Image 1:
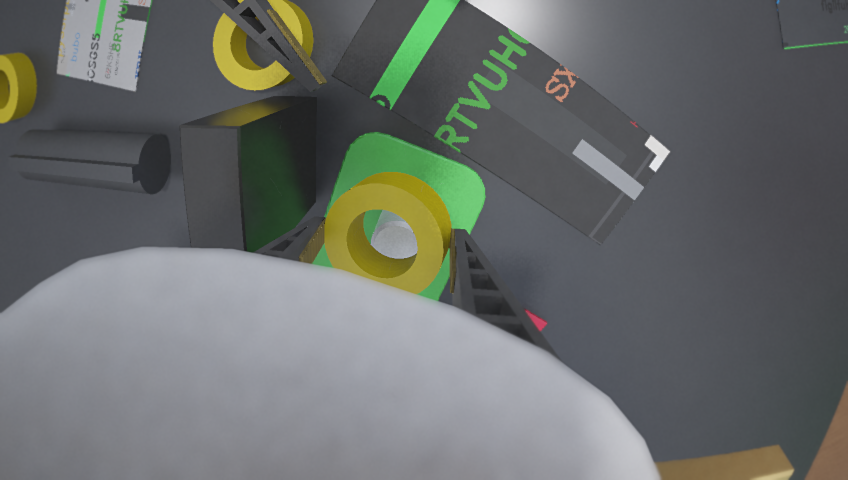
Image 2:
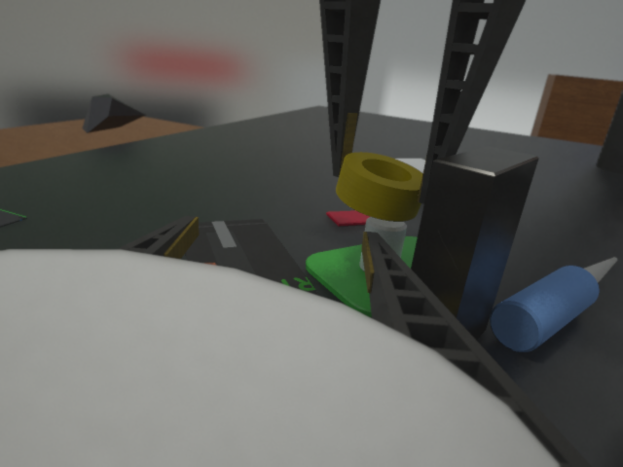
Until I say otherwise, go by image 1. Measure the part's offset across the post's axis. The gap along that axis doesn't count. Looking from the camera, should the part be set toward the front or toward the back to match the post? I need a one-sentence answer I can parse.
It should be set toward the back.

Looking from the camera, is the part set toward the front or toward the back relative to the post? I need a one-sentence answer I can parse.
It is set toward the front.

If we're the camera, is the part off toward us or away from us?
toward us

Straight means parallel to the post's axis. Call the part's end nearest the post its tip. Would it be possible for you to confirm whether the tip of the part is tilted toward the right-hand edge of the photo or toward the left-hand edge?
It is tilted toward the right-hand edge.

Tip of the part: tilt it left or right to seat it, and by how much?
Left by 10°

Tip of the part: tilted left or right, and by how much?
Right by 10°
